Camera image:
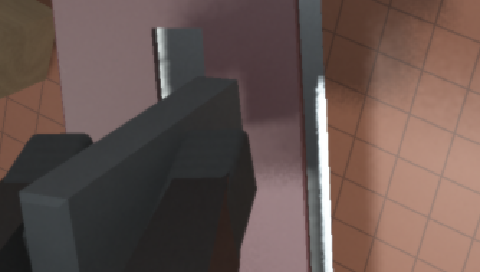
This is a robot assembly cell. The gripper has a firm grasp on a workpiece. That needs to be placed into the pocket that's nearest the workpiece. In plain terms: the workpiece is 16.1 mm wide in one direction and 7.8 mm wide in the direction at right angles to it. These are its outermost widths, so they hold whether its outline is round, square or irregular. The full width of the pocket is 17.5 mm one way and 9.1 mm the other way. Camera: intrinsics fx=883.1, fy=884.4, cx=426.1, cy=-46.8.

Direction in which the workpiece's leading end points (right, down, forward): [0.33, -0.24, 0.91]
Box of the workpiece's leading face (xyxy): [205, 79, 244, 160]

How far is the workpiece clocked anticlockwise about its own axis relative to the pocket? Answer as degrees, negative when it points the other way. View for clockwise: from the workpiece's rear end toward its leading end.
+1

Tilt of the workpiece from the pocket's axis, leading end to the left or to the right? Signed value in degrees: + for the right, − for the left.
+18

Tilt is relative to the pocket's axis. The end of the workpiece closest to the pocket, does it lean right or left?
It leans right.
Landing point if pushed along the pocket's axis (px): (237, 102)
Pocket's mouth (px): (180, 74)

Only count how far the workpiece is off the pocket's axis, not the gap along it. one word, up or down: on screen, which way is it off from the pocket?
down

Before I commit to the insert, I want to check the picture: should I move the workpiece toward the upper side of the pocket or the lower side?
Move it toward the upper side in the picture.

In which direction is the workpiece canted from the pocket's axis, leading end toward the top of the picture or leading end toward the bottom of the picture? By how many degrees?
3 degrees up

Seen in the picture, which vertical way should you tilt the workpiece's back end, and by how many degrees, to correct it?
Up, 3°
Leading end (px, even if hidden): (225, 119)
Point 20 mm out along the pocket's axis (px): (141, 116)
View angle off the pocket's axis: 26 degrees
